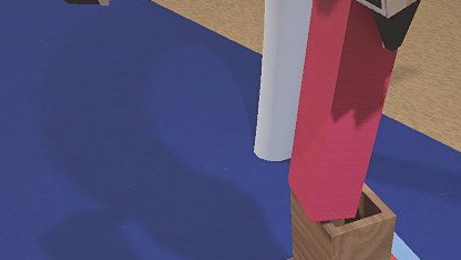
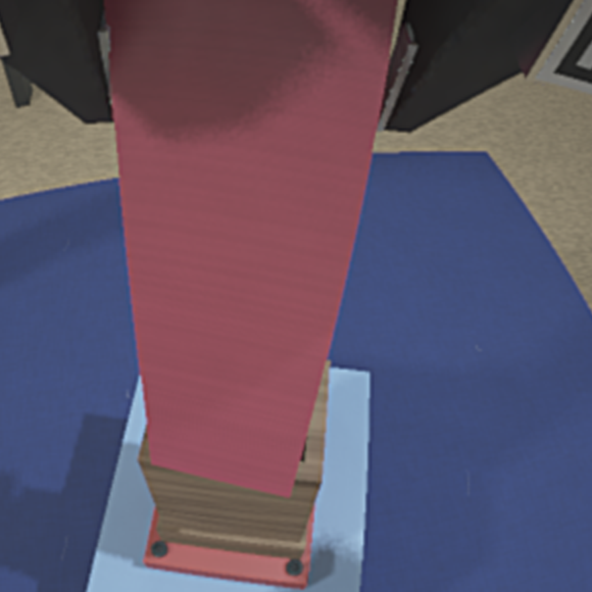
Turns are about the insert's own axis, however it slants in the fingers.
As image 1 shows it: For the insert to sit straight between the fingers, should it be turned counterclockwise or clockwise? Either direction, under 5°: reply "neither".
counterclockwise
